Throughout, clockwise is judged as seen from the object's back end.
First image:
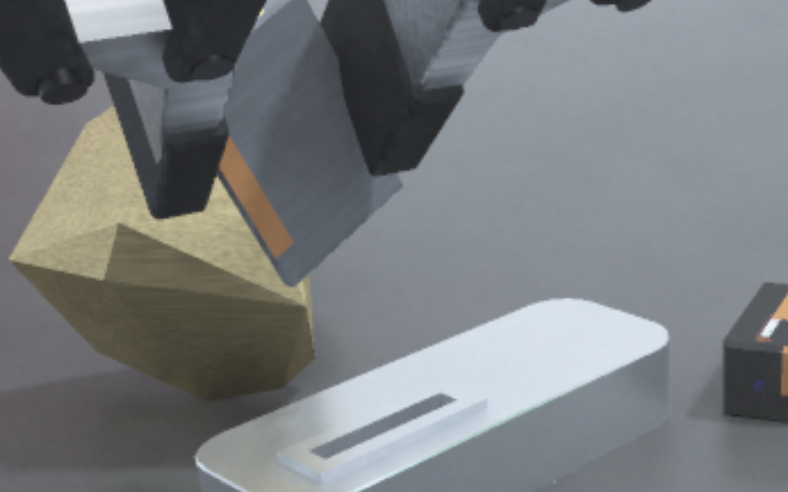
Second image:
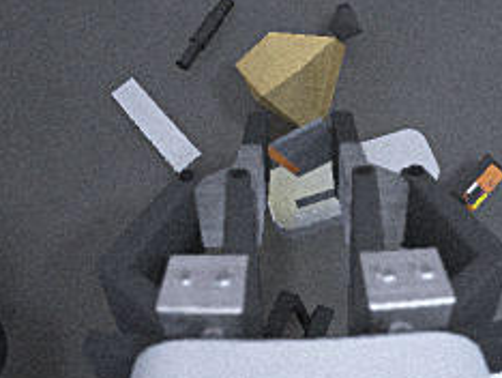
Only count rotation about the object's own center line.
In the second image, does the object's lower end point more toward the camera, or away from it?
Away

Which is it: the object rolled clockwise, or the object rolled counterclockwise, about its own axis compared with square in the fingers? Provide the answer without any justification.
Counterclockwise
